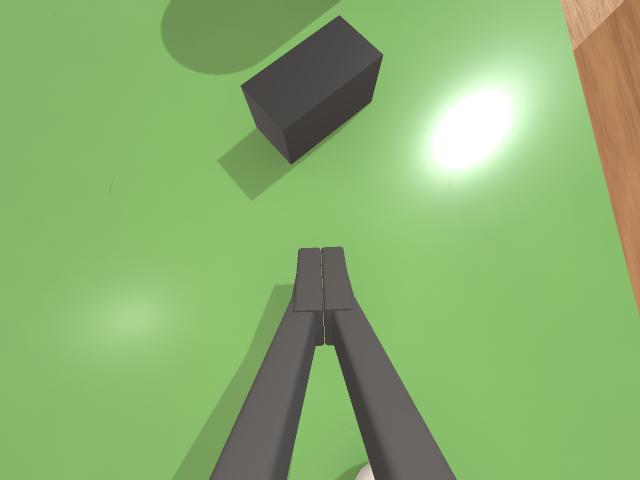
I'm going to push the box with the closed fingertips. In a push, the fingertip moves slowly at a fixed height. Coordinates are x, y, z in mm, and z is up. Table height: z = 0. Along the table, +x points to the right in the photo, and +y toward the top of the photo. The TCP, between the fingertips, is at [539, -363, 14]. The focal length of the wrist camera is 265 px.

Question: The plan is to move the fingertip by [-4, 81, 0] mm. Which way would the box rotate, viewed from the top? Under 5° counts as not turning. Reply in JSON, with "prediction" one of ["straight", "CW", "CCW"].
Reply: {"prediction": "CW"}
